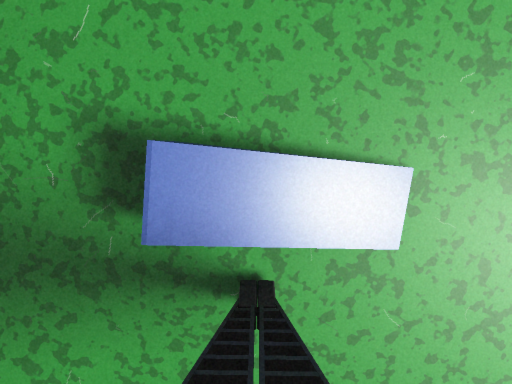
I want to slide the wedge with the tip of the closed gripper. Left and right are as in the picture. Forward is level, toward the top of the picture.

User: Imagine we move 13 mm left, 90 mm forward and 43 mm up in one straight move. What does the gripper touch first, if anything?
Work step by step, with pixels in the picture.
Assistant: Path of the gripper's tip: [257, 291] to [218, 95]
Height above the table: 4 mm to 47 mm
After 25 mm, a finger hits the wedge at [266, 243].
Answer: The wedge

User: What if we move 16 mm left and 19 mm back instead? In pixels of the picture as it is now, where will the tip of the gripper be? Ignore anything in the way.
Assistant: [225, 326]

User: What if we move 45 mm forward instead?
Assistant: [257, 204]
